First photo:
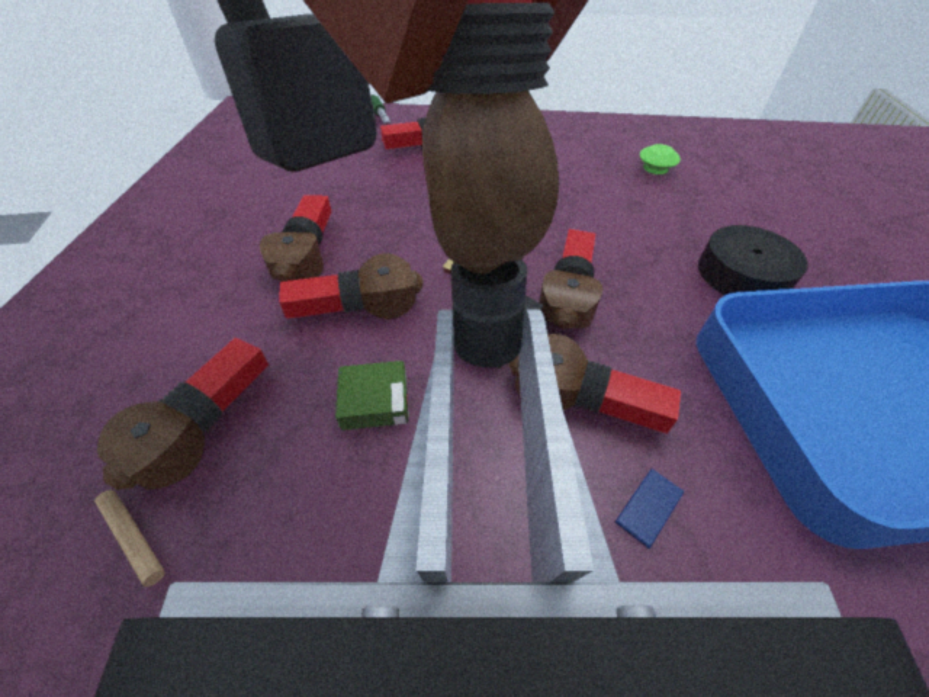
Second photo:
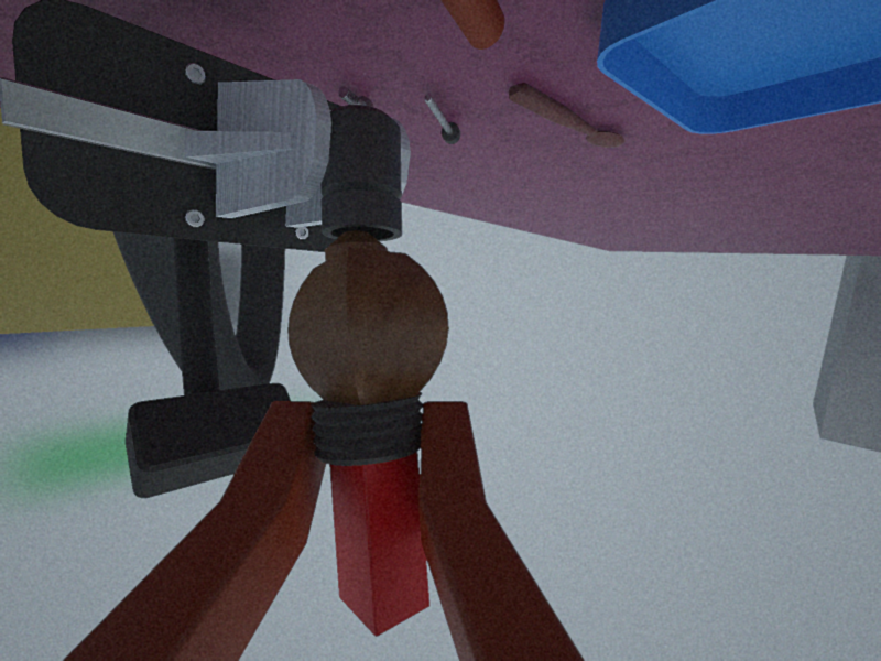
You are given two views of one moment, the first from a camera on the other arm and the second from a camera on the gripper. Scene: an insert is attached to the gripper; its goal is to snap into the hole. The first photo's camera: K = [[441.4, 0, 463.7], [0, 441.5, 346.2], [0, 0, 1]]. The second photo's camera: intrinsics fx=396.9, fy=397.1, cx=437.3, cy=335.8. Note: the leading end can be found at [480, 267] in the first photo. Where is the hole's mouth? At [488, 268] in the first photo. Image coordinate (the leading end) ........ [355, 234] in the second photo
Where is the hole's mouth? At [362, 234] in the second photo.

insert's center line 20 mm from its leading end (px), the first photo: [481, 174]
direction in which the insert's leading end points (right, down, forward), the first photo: [0.02, 0.81, 0.59]
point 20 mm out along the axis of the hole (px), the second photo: [364, 326]
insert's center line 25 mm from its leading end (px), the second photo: [364, 351]
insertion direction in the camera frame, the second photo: [-0.02, -1.00, -0.03]
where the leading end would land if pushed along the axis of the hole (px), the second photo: [355, 233]
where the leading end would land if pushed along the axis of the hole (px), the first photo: [480, 269]
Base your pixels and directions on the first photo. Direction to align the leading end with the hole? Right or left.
right
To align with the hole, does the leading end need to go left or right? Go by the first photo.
right
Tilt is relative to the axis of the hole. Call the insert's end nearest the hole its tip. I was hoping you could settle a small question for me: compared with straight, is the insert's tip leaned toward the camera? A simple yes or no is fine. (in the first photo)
Yes
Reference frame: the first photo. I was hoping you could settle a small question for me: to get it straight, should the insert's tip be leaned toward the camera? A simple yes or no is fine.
No
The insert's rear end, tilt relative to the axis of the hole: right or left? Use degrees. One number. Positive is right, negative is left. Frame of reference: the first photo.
0
